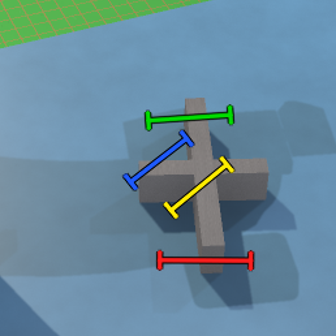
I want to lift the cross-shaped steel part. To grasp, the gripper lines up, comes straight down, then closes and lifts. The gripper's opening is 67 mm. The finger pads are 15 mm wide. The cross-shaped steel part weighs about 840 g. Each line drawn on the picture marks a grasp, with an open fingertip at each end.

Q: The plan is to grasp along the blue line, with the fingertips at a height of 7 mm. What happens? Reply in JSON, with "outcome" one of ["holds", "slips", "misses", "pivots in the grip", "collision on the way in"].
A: {"outcome": "collision on the way in"}
